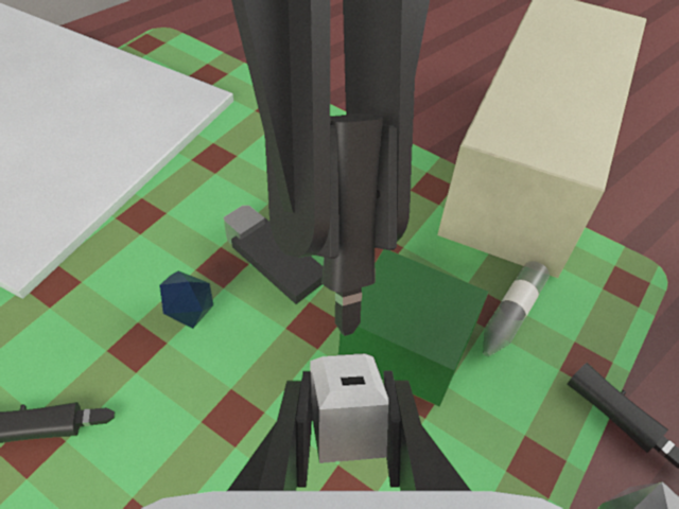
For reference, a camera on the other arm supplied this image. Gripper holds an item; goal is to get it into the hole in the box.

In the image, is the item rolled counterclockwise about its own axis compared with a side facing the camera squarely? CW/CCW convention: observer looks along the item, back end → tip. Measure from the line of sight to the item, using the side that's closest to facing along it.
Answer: Yes
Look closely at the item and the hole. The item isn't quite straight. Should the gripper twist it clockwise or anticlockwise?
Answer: clockwise
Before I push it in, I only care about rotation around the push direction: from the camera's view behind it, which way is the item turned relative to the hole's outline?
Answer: Counterclockwise
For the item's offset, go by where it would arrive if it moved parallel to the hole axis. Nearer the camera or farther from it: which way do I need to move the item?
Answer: Farther from it.
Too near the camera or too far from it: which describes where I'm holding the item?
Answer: Too near the camera.
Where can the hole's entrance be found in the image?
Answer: (352, 380)
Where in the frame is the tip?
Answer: (347, 333)
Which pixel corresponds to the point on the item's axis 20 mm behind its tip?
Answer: (349, 241)
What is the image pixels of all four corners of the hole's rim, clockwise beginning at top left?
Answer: (339, 377), (363, 375), (366, 384), (342, 386)
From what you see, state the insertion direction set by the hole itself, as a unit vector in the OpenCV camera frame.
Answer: [-0.02, 0.93, 0.37]
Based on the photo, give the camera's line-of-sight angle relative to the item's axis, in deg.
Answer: 60
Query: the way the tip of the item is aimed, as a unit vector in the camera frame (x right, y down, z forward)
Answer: [-0.02, 0.93, 0.37]
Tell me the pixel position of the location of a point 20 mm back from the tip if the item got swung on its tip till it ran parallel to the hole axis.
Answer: (349, 241)
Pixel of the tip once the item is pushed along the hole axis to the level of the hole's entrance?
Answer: (345, 382)
